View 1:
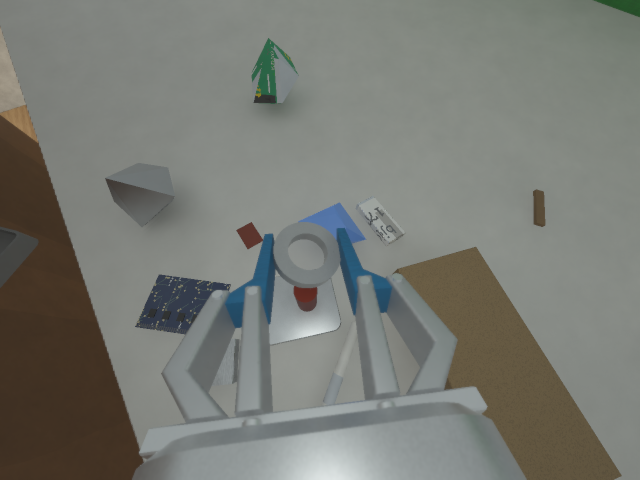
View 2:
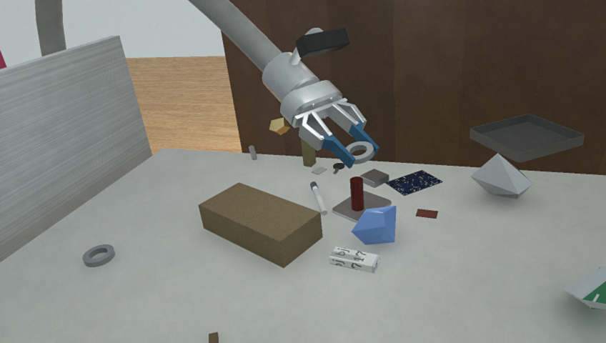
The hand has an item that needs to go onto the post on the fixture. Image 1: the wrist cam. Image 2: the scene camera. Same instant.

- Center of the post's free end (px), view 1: (305, 290)
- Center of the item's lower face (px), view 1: (305, 256)
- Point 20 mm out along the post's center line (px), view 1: (304, 283)
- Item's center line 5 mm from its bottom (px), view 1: (307, 253)
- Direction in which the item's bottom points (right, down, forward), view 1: [-0.25, 0.47, 0.85]
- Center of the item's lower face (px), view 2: (359, 154)
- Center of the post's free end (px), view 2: (356, 179)
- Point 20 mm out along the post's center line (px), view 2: (355, 167)
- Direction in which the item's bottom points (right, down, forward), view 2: [0.26, 0.77, 0.59]
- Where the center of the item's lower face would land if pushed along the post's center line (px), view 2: (360, 182)
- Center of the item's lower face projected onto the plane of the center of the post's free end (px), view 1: (307, 276)
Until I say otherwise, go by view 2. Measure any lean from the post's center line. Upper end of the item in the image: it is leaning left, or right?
left
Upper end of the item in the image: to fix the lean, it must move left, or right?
right
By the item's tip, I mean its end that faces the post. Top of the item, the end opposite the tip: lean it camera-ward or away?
Away
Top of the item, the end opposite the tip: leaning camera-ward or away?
Camera-ward
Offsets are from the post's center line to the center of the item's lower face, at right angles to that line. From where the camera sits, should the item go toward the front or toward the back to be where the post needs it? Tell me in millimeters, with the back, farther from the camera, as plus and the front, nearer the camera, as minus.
+9.7 mm
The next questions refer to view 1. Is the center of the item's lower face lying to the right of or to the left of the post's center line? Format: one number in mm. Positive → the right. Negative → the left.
3.2
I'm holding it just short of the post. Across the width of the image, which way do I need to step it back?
To the left.
